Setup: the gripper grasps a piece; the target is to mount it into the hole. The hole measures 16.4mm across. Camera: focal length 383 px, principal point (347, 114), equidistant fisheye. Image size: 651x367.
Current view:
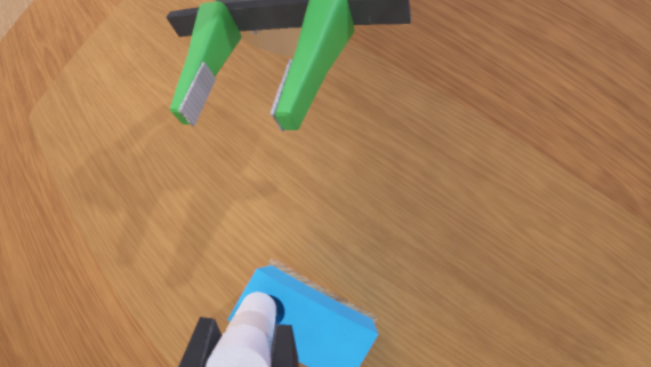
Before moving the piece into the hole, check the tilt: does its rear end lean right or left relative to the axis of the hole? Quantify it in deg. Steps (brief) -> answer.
Leading end at (258, 308)
50 mm back along its center line: (249, 336)
If it were straight, that would be at (226, 329)
The difference has a component of 22.3 px right
At about 2.9 px/mm, that's 22.3 / 2.9 = 7.7 mm
Its rear end leans asin(7.7 / 50) = 9° that way, so its leading end points left
Answer: 9 deg right
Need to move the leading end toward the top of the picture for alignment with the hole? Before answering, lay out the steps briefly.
Leading end at (258, 308), hole at (268, 310)
Gap along the axis ≈ 9.3 mm
Pushed straight in, it lands at (263, 305)
Its miss has a component of 5.1 px toward the top of the picture
Scale that way ≈ 1.98 px/mm
Offset = 5.1 / 1.98 = 2.6 mm
Answer: No
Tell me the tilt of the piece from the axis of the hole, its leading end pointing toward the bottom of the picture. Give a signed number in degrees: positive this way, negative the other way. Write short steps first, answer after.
Leading end at (258, 308)
50 mm back along its center line: (249, 336)
If it were straight, that would be at (226, 329)
The difference has a component of 5.1 px toward the bottom of the picture
At about 2.79 px/mm, that's 5.1 / 2.79 = 1.8 mm
Its rear end leans asin(1.8 / 50) = 2° that way, so its leading end points toward the top of the picture
Answer: -2
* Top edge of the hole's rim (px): (268, 294)
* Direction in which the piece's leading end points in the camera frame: [-0.16, 0.30, 0.94]
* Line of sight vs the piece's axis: 12 deg
